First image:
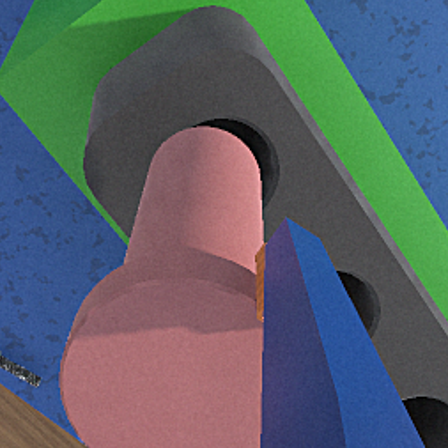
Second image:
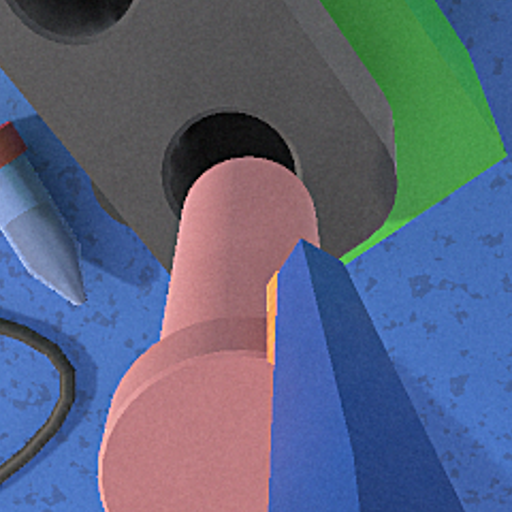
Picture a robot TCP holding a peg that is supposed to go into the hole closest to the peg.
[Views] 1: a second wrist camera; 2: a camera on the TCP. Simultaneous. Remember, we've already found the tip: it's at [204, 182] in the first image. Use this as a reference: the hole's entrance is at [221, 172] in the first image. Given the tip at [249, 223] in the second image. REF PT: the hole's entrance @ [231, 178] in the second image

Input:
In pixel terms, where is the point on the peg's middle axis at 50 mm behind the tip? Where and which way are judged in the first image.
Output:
[192, 287]
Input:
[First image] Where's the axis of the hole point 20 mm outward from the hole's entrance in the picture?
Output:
[228, 207]
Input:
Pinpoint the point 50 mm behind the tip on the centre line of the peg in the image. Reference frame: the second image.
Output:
[245, 354]
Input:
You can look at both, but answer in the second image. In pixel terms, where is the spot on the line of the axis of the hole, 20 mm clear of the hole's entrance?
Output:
[218, 212]
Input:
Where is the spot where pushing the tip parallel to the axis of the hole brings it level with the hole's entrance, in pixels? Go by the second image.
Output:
[256, 196]
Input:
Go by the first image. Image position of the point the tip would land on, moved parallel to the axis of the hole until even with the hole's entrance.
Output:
[201, 157]
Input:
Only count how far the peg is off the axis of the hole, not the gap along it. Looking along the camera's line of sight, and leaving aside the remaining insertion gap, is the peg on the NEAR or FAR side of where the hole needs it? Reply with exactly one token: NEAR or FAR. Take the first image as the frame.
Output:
NEAR
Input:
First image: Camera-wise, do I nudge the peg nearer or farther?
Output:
farther
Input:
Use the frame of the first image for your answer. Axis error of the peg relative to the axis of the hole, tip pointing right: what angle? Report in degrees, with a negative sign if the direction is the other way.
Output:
4
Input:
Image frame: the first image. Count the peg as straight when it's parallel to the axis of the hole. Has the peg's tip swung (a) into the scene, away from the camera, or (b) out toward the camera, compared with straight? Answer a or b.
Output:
a
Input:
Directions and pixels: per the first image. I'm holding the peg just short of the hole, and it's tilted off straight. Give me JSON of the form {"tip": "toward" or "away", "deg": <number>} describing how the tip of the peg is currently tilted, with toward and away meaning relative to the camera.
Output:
{"tip": "away", "deg": 3}
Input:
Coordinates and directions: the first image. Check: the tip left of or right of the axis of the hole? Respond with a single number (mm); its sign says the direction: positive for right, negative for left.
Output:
-4
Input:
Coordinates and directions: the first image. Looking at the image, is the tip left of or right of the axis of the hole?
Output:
left
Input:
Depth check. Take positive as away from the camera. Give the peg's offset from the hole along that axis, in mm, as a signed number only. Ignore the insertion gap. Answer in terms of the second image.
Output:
+2
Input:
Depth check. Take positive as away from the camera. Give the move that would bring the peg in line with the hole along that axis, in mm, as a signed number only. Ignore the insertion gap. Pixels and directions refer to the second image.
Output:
-2
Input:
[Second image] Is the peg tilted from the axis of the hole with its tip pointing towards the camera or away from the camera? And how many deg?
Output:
0°
